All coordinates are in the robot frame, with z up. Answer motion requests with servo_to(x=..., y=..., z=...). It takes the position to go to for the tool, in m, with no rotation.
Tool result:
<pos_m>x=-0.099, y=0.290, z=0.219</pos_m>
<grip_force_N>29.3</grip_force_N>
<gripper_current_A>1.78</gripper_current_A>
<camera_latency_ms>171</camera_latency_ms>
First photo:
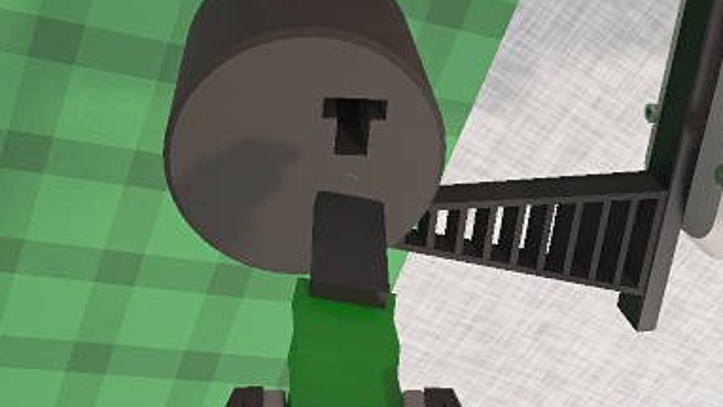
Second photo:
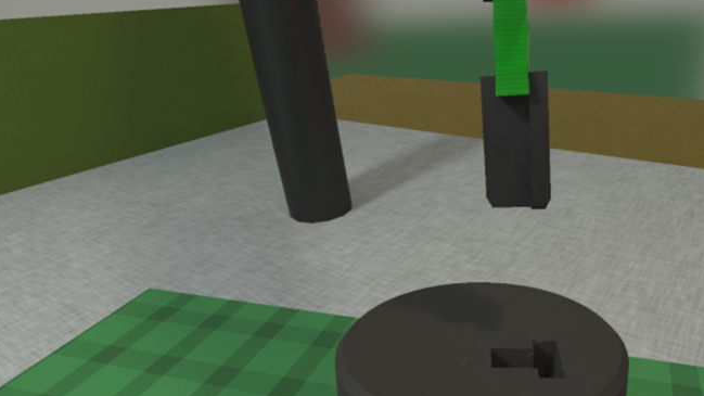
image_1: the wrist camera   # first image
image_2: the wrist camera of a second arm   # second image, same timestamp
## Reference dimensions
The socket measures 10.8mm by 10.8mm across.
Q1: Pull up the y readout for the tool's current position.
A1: 0.290

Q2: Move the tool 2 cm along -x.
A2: servo_to(x=-0.119, y=0.290, z=0.219)
